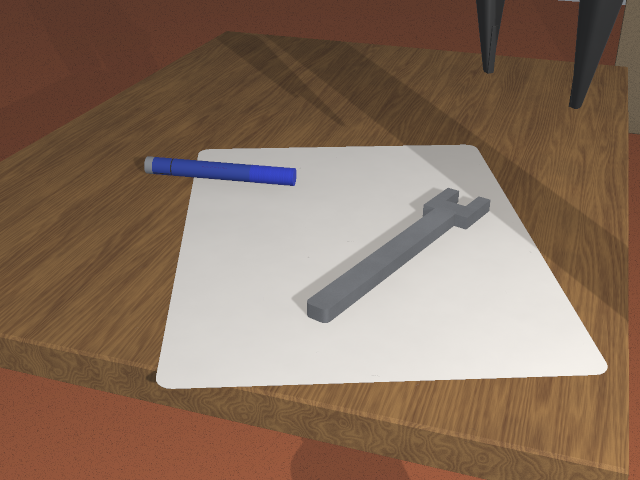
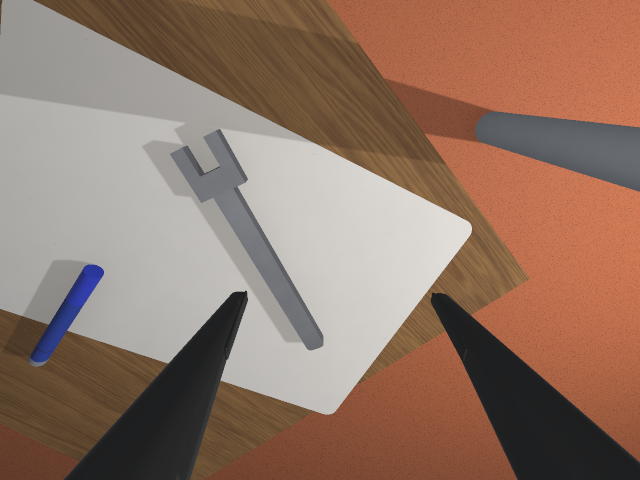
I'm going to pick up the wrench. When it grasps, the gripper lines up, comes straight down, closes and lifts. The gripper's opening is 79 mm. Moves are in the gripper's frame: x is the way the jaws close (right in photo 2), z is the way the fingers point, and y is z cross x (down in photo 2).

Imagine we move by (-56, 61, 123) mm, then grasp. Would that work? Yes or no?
No
